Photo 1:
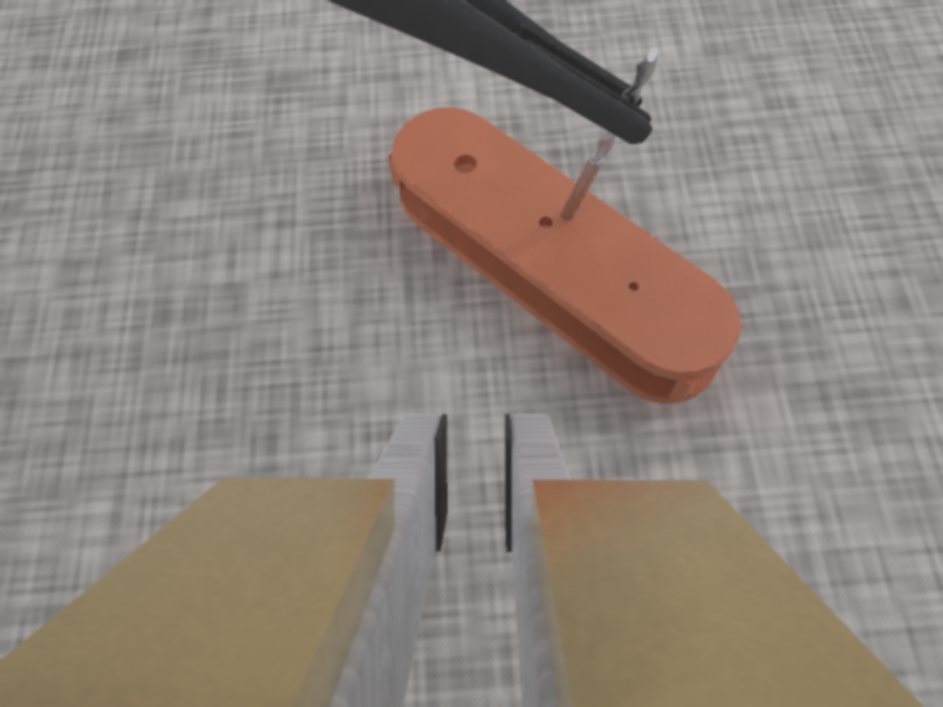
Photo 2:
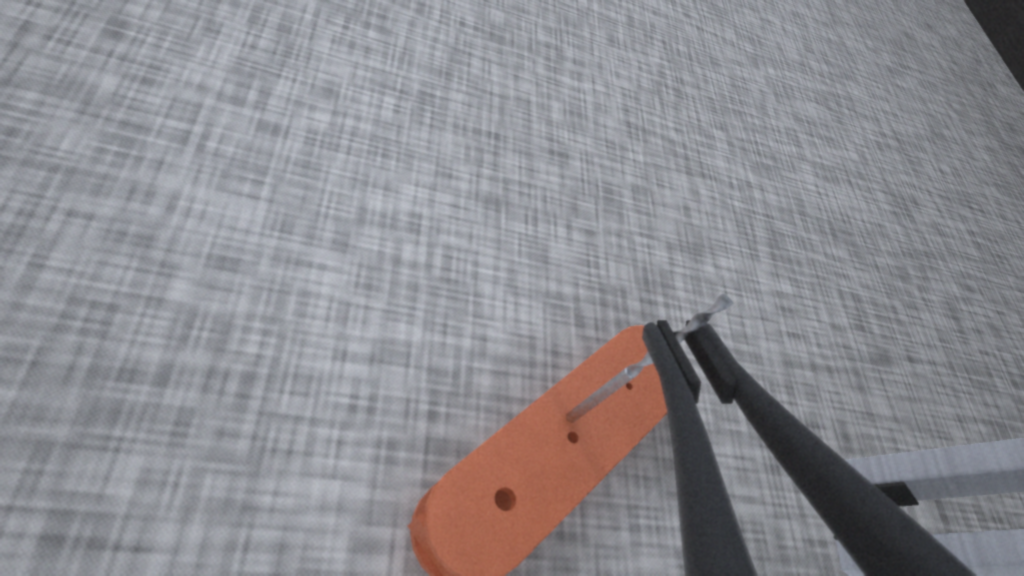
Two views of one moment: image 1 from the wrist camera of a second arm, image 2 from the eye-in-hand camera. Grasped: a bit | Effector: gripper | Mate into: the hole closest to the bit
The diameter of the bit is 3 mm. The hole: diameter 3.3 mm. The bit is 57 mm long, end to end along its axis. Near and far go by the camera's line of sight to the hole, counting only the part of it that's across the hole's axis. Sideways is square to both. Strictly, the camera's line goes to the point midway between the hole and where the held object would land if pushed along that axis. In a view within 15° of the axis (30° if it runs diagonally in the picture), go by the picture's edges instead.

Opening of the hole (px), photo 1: (545, 222)
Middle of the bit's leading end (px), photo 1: (566, 215)
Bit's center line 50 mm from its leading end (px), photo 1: (637, 82)
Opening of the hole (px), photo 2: (573, 437)
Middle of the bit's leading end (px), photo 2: (569, 418)
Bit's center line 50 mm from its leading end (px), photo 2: (702, 317)
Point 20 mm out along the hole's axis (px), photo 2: (609, 412)
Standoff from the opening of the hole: 0.6 mm
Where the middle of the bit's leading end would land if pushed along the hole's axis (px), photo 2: (568, 419)
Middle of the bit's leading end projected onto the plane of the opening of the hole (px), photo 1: (566, 217)
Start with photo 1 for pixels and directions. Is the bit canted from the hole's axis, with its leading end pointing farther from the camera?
Yes
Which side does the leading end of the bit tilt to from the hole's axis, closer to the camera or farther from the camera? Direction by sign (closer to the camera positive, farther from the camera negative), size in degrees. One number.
-8
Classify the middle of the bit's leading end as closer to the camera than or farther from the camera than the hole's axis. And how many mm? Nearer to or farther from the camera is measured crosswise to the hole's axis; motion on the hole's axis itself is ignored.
Farther, 2.0 mm
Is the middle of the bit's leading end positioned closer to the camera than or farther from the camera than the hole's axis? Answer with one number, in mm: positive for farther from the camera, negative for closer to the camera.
2.0
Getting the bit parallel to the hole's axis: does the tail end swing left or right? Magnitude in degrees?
Left, 10°
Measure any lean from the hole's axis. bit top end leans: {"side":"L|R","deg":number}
{"side":"R","deg":10}
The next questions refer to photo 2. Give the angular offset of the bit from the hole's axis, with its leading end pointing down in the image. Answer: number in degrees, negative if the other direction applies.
0
